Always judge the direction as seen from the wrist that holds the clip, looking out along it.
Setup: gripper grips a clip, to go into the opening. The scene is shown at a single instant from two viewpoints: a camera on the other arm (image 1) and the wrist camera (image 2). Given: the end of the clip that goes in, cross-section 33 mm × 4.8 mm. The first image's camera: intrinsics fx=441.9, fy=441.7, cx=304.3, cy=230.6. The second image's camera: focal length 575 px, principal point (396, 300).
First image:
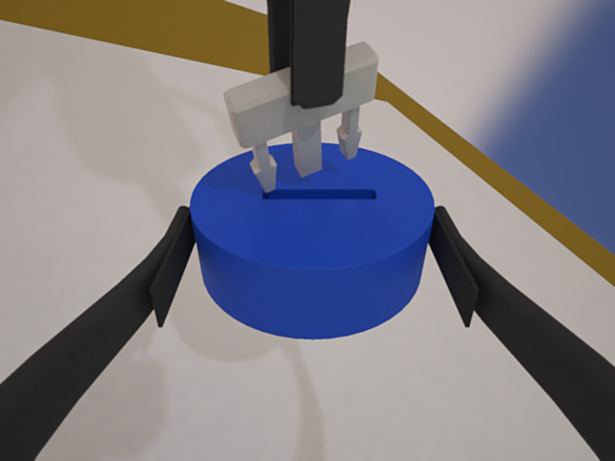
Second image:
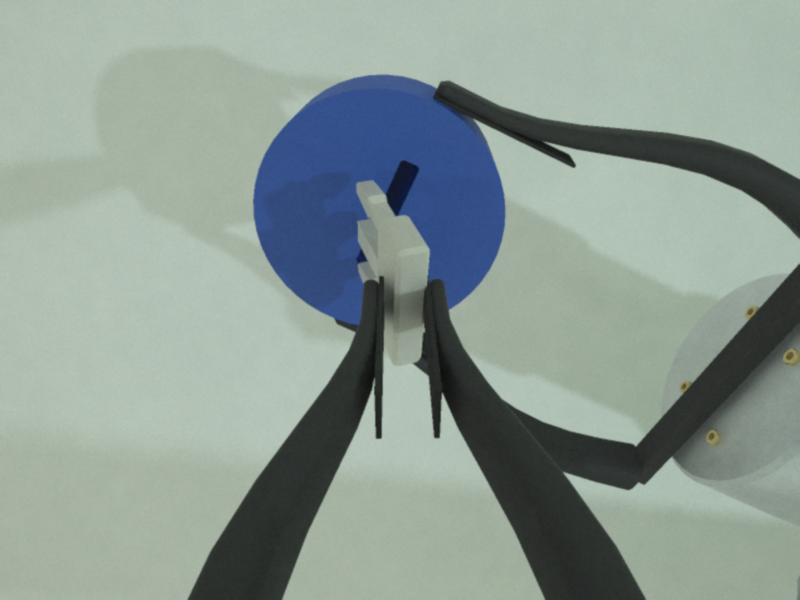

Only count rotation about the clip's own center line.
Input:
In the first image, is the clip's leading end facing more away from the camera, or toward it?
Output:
away
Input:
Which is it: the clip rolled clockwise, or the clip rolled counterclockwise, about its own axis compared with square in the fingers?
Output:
clockwise
